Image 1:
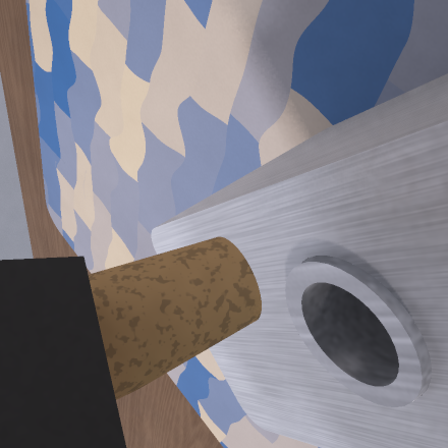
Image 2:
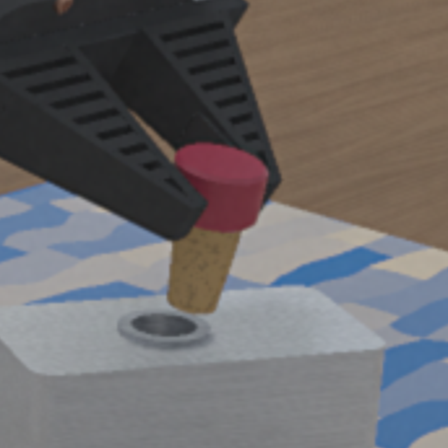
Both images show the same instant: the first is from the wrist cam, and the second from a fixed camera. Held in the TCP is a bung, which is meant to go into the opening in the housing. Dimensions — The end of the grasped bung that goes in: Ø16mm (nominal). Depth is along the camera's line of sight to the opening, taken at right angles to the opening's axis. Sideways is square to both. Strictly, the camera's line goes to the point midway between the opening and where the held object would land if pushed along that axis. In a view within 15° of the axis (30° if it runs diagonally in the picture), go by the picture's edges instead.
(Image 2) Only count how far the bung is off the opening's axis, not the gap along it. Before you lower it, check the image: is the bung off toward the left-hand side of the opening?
No
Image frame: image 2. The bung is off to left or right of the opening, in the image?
Right
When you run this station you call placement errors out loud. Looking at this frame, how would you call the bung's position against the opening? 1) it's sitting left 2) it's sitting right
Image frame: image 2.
2
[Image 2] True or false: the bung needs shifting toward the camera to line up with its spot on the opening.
False
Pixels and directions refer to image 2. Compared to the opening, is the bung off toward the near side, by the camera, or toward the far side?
Toward the near side, 13.4 mm.
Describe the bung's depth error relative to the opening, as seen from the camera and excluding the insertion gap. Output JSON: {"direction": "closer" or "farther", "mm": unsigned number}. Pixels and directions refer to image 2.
{"direction": "closer", "mm": 13.4}
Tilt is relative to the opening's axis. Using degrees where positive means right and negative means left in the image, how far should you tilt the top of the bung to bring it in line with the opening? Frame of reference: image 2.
-7°
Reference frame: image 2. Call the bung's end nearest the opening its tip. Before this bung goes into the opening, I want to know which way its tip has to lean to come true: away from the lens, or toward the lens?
Toward the lens
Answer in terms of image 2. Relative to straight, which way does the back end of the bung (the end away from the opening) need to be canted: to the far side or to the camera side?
Far side
